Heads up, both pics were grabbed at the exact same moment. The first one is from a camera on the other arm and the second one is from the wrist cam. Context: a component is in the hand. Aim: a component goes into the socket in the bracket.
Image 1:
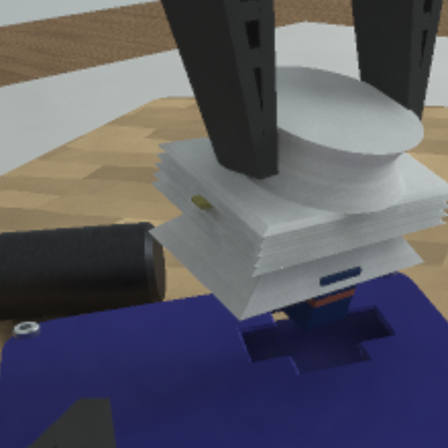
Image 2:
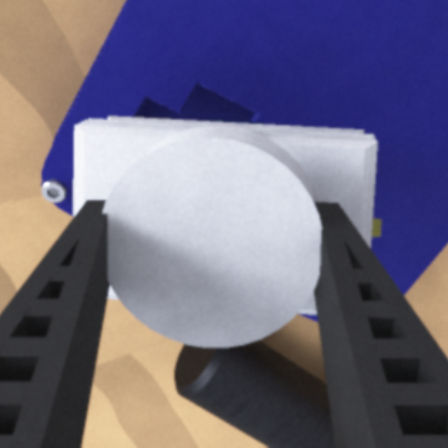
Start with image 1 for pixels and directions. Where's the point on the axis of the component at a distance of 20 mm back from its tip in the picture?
(304,214)
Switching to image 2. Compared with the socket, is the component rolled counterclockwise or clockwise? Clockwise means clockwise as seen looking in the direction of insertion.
Counterclockwise
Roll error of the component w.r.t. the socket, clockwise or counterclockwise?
Counterclockwise
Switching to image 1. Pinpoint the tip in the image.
(282,288)
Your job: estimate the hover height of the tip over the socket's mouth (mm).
16
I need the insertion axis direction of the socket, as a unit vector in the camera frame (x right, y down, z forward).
[0.03, 0.90, 0.43]
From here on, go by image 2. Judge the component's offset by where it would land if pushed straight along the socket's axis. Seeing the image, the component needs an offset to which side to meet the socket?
The left
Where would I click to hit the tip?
(236,184)
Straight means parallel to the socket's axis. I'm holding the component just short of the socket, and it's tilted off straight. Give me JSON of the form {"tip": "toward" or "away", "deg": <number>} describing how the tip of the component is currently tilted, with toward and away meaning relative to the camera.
{"tip": "away", "deg": 20}
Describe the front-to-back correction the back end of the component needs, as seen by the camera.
Leaning away from the camera
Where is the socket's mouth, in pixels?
(194,154)
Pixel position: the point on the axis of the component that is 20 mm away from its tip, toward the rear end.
(226,206)
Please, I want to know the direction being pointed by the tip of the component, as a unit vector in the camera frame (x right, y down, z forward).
[0.09, -0.11, 0.99]
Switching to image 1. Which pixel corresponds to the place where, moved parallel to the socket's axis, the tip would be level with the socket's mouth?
(288,350)
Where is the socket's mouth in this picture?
(316,332)
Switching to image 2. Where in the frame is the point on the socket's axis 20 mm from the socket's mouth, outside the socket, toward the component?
(191,199)
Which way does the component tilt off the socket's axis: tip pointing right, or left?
Right
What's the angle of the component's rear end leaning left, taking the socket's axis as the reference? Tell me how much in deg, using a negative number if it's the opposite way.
7
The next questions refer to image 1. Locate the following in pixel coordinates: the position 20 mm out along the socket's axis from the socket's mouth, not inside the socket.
(310,256)
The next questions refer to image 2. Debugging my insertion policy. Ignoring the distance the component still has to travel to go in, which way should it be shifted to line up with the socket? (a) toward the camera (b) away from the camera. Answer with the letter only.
b
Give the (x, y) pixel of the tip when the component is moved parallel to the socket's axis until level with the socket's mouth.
(235,149)
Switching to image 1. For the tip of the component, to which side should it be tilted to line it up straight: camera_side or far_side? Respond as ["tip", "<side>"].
["tip", "camera_side"]
